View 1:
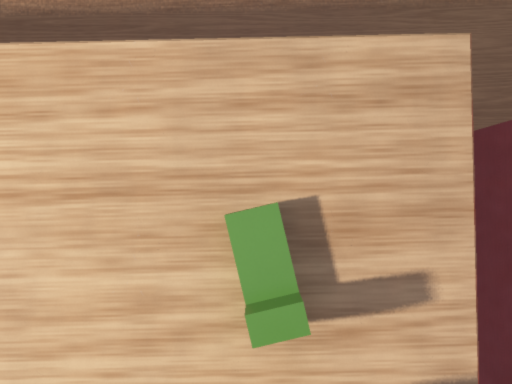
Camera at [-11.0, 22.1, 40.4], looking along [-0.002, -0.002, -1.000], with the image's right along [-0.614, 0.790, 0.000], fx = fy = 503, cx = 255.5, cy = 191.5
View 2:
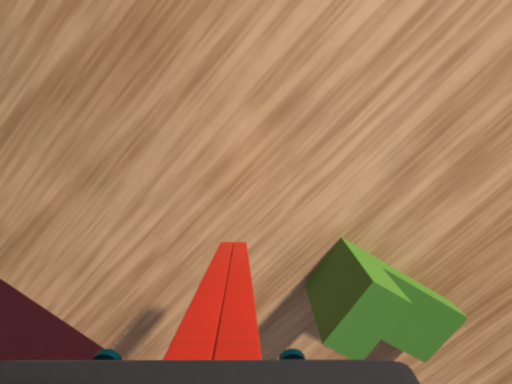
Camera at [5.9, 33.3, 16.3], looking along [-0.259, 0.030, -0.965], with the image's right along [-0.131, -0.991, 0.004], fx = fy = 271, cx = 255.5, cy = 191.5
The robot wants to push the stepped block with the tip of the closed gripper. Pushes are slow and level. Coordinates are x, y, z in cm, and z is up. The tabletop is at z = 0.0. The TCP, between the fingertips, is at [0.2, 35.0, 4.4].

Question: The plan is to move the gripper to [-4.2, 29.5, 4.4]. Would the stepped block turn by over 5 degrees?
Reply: No.

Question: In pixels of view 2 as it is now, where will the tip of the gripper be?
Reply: [352, 310]

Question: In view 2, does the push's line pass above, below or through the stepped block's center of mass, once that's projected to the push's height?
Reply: Through it

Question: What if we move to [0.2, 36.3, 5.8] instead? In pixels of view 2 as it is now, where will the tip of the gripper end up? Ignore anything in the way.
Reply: [203, 264]
